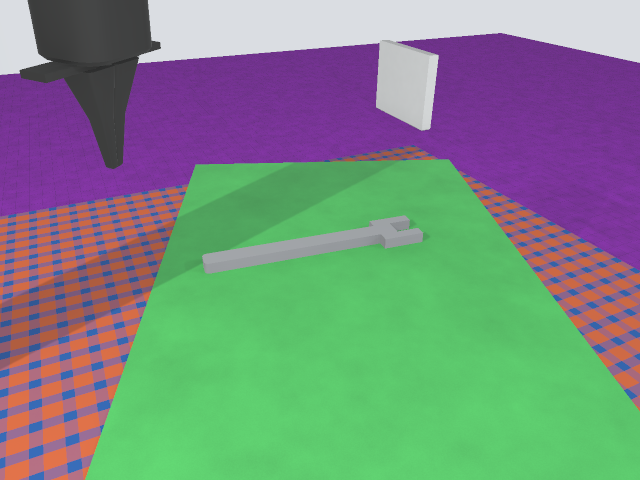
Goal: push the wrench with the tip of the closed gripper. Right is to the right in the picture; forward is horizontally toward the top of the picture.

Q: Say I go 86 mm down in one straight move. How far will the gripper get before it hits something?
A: All the way
